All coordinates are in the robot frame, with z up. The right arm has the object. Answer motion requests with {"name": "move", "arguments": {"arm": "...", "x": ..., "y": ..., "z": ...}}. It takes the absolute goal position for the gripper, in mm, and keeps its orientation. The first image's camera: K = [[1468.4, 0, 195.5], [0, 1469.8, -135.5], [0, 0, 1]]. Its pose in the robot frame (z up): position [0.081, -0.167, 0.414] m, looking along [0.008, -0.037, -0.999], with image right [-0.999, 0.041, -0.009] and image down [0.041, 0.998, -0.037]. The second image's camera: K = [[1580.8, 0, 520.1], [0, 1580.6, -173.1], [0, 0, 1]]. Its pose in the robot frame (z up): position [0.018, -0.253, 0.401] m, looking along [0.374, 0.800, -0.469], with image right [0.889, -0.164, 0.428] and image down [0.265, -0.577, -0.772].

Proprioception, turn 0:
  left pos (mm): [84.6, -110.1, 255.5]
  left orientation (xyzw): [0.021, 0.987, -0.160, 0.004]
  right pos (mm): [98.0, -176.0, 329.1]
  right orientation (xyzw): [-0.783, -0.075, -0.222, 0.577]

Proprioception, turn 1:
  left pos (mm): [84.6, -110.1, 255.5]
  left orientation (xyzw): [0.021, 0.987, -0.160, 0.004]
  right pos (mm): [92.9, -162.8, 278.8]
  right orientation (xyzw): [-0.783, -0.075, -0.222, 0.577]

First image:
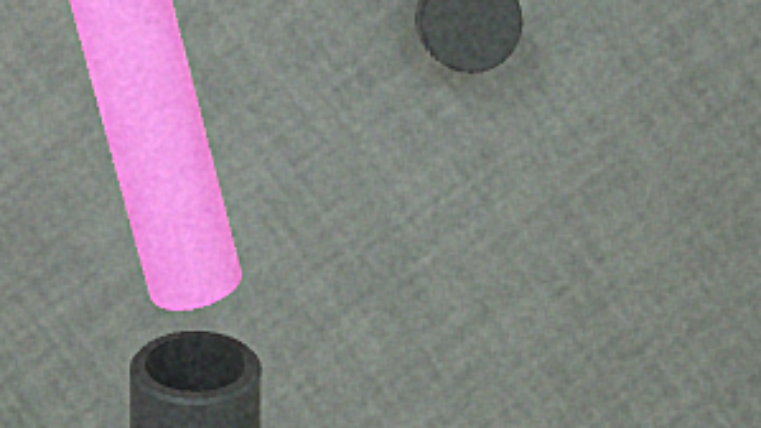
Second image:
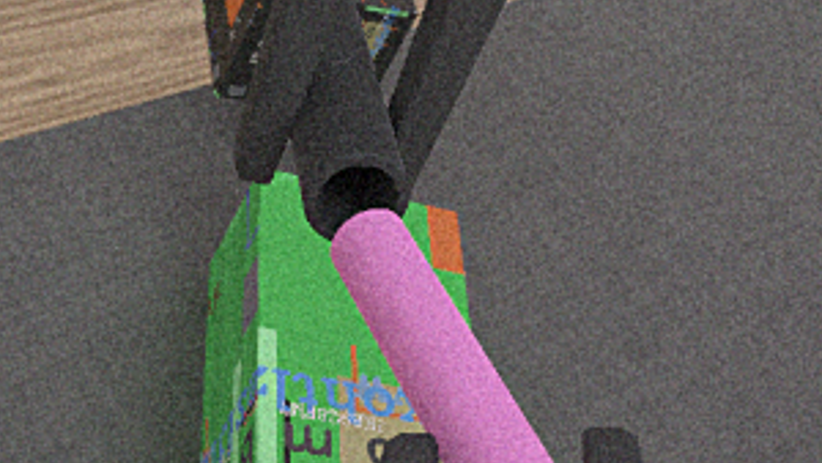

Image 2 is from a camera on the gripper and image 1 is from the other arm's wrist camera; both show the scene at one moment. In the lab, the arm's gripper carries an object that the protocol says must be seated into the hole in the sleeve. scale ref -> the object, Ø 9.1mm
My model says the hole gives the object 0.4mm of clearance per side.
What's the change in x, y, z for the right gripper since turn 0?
[-5.1, 13.2, -50.3]

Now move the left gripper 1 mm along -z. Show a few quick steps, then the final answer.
Now at [84.6, -110.1, 255.5]
Move by [0.0, 0.0, -1.0]
x: 84.6 + 0.0 = 84.6
y: -110.1 + 0.0 = -110.1
z: 255.5 - 1.0 = 254.5
Answer: {"name": "move", "arguments": {"arm": "left", "x": 84.6, "y": -110.1, "z": 254.5}}
